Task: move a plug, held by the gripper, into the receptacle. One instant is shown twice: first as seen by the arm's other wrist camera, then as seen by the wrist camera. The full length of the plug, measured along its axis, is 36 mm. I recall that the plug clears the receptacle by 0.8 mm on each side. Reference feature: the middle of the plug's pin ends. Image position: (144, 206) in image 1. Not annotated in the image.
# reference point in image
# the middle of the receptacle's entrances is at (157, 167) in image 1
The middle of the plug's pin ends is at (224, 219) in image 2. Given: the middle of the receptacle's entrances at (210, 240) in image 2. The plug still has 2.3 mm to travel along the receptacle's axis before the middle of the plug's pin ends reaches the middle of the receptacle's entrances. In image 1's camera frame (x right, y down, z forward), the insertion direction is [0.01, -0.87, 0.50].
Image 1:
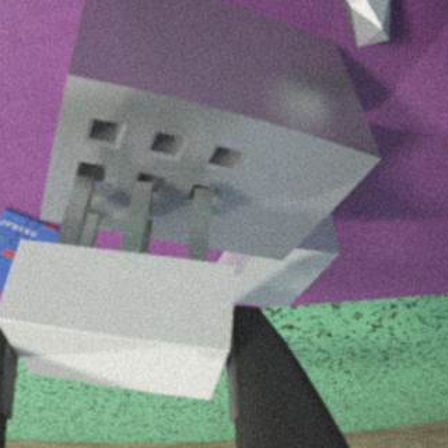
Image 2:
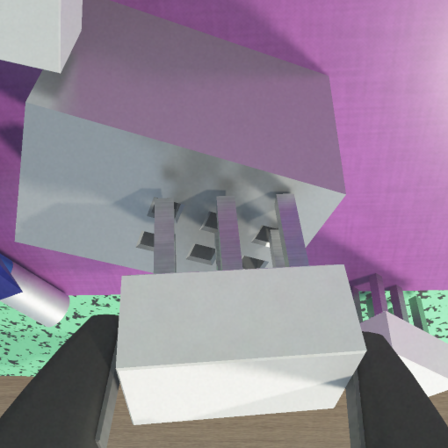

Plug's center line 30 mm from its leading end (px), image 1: (118, 336)
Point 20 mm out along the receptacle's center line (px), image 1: (157, 253)
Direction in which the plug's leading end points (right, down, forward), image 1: [0.14, -0.84, 0.53]
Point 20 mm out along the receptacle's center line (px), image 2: (203, 319)
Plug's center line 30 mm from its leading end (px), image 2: (236, 359)
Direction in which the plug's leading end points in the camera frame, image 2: [-0.10, -0.75, 0.65]
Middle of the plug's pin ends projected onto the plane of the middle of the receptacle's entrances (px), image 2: (224, 211)
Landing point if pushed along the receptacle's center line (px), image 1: (144, 198)
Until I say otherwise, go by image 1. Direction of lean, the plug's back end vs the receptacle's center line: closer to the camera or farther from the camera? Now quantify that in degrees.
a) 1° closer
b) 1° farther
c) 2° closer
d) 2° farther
c
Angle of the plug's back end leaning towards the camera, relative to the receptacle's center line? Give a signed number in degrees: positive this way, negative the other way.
+2
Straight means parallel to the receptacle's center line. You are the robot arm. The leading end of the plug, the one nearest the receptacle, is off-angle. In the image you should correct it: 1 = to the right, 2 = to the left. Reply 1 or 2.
2
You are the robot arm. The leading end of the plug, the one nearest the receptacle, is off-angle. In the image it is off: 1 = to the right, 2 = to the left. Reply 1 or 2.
1
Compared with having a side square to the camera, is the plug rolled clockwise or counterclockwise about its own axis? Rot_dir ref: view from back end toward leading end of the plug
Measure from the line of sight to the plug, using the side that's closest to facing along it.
Counterclockwise
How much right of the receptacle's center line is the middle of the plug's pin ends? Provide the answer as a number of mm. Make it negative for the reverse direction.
-2.6
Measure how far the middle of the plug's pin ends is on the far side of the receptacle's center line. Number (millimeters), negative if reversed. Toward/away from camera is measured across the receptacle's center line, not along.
+10.1
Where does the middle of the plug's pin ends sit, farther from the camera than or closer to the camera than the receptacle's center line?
Farther
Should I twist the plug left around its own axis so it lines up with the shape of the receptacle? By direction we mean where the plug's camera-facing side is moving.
No
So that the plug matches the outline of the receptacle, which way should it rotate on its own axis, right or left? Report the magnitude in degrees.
Right, 17°
